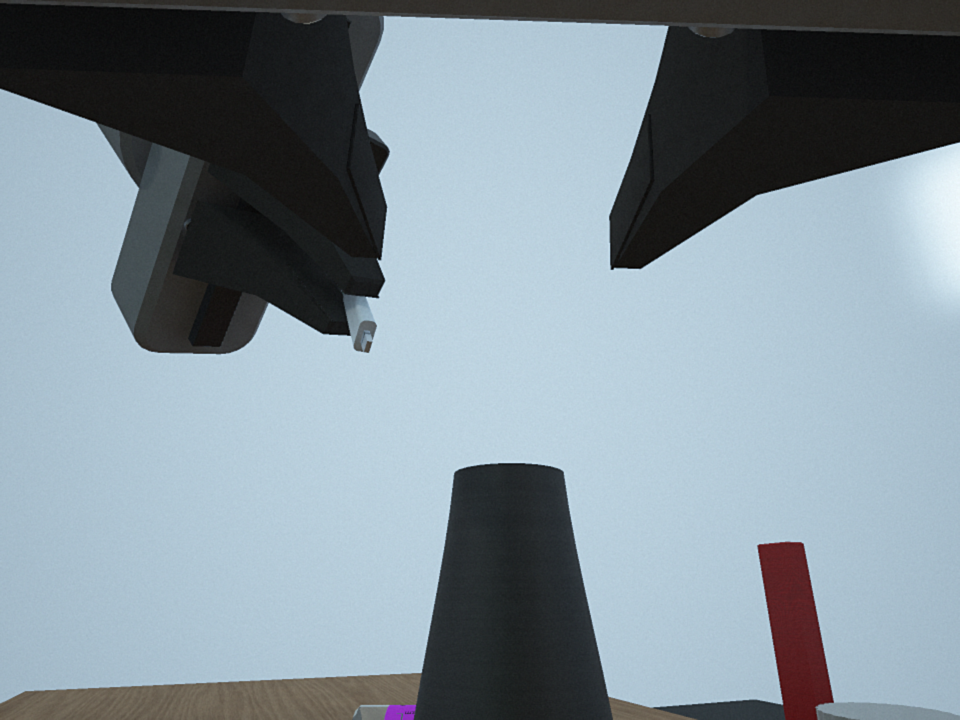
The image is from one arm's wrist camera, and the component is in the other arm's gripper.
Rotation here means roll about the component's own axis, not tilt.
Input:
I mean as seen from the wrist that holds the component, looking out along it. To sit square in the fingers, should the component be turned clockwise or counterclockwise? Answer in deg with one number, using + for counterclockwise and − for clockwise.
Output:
10
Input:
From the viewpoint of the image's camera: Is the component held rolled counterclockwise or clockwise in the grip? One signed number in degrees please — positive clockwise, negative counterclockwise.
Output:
-10
